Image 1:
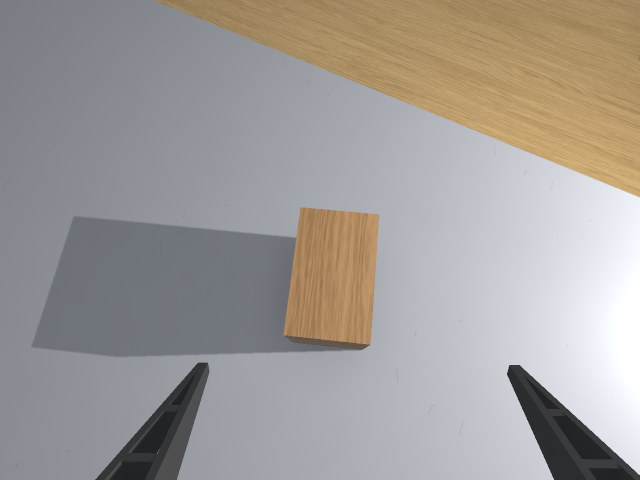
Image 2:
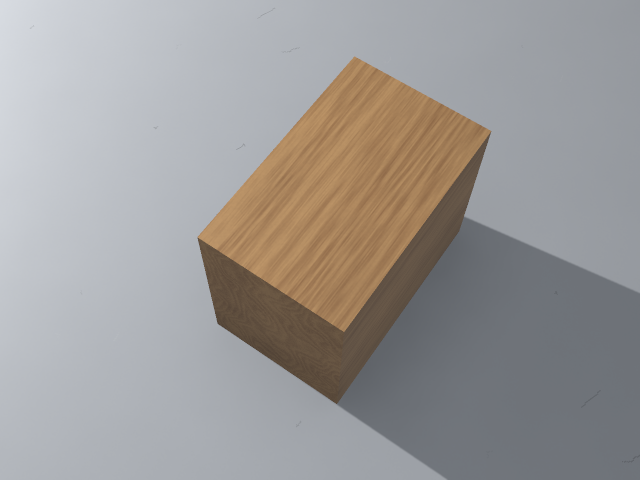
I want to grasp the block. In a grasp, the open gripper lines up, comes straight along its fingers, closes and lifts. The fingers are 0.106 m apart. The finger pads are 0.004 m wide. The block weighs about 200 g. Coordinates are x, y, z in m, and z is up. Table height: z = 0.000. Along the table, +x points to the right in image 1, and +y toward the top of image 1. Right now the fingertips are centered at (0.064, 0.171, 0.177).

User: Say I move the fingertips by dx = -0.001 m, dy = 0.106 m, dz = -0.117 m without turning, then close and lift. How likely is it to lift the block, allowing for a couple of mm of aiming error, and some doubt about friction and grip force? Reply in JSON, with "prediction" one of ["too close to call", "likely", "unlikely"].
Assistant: {"prediction": "likely"}

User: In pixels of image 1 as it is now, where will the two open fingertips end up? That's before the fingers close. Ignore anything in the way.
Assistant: (266, 215) and (413, 215)

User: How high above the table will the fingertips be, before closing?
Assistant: 0.060 m
